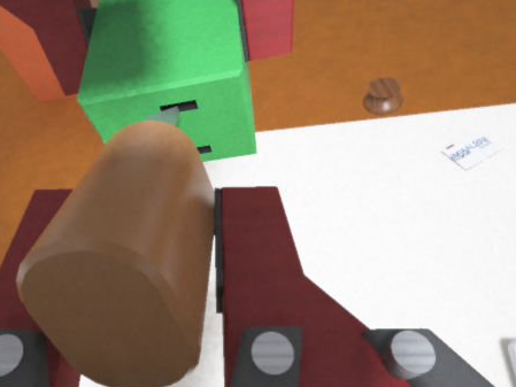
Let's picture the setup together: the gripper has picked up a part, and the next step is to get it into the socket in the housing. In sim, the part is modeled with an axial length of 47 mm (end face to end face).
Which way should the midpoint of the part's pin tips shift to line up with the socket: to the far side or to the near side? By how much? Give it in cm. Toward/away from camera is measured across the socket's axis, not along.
0.06 cm to the near side

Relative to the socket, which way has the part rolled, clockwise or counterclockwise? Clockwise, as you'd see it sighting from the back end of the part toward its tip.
counterclockwise

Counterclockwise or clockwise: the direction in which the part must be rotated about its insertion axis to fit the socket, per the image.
clockwise

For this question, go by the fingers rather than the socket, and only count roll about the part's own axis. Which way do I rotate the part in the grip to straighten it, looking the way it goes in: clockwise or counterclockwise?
clockwise

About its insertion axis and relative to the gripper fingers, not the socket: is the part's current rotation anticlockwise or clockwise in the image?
anticlockwise

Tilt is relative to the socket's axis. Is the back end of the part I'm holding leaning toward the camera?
Yes.

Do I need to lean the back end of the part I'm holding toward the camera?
No.

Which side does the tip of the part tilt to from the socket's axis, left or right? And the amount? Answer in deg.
7° right
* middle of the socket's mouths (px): x=187, y=130
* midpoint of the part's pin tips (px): x=176, y=144
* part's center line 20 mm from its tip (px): x=157, y=195
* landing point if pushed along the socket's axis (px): x=176, y=132
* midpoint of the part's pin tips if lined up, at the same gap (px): x=187, y=142
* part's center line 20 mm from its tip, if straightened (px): x=173, y=232
